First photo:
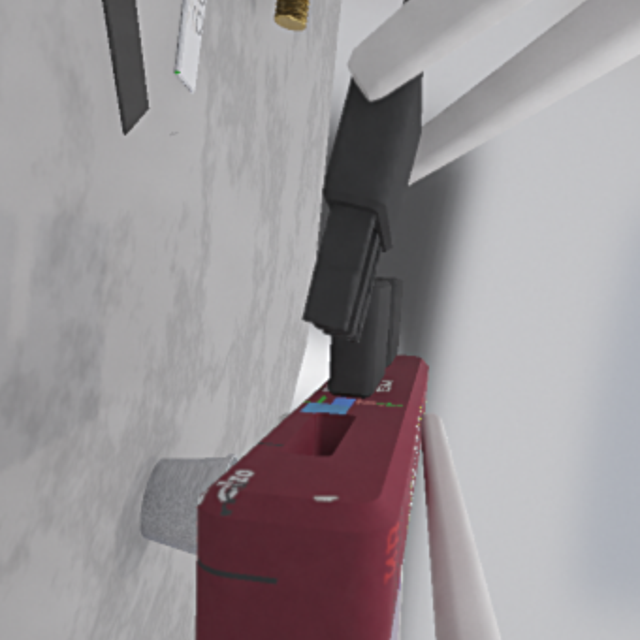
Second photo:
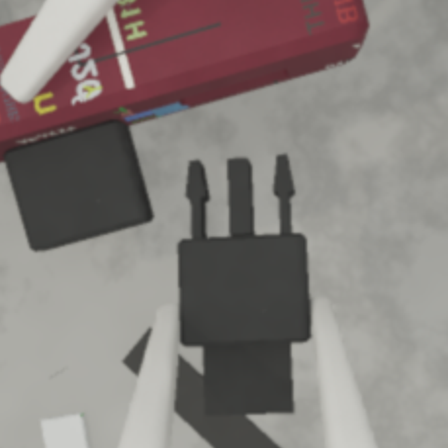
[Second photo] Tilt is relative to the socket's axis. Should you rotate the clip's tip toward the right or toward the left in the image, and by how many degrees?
Toward the left, 13°
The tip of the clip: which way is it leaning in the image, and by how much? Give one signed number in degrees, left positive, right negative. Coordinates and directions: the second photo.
-13°
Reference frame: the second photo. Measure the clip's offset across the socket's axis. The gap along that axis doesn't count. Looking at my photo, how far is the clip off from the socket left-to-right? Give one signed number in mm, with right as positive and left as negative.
-3.0 mm
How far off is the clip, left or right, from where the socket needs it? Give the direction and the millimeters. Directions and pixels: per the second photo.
3.0 mm left
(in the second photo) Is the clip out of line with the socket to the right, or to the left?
left
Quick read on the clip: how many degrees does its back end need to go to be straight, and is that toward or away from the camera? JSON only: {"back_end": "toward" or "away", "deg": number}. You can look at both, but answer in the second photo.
{"back_end": "away", "deg": 9}
